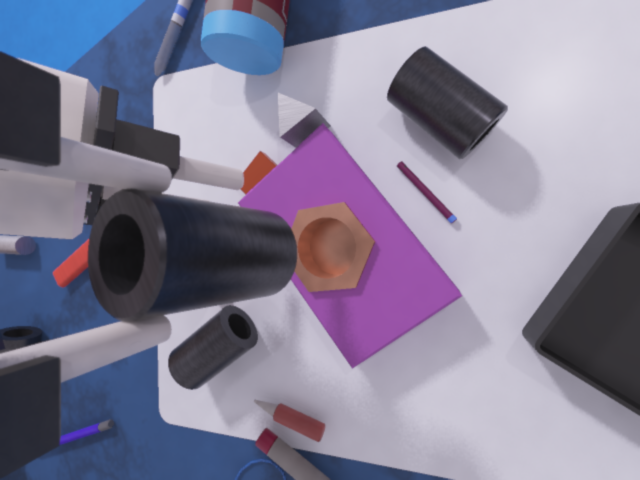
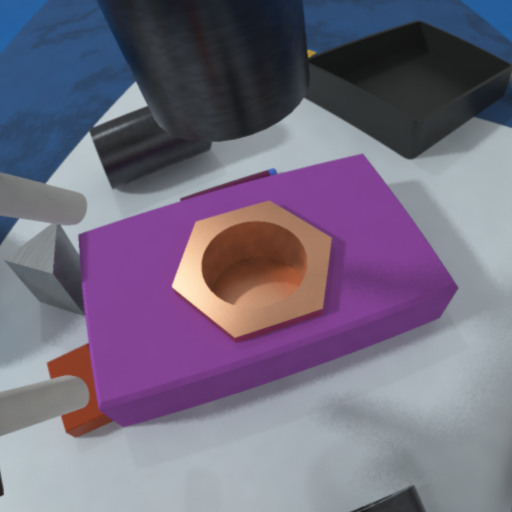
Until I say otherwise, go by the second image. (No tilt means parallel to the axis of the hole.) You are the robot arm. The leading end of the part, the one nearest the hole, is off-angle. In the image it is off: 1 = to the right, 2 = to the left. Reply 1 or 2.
1

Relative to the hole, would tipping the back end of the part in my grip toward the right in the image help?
Yes

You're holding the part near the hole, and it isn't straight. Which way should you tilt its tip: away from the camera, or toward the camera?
toward

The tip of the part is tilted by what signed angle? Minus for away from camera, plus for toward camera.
-9°

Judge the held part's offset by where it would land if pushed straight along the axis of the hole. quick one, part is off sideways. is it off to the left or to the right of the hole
to the left

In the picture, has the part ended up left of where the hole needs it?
Yes

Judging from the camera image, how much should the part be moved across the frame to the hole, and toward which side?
2 mm toward the right

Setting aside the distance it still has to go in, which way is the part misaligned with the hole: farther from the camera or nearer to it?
Nearer
